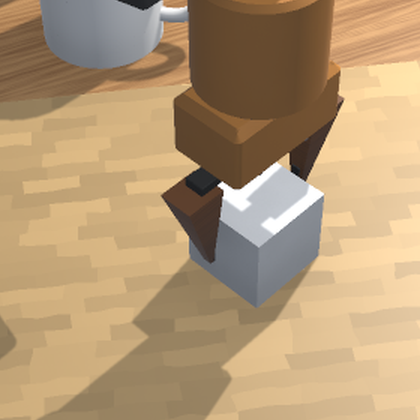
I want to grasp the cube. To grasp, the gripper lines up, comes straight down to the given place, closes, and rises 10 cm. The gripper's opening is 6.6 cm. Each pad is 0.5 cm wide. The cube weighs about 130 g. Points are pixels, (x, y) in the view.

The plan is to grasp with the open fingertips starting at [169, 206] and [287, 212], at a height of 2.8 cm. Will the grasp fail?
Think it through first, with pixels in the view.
Way in: a finger hits the cube at [291, 186].
Answer: Yes
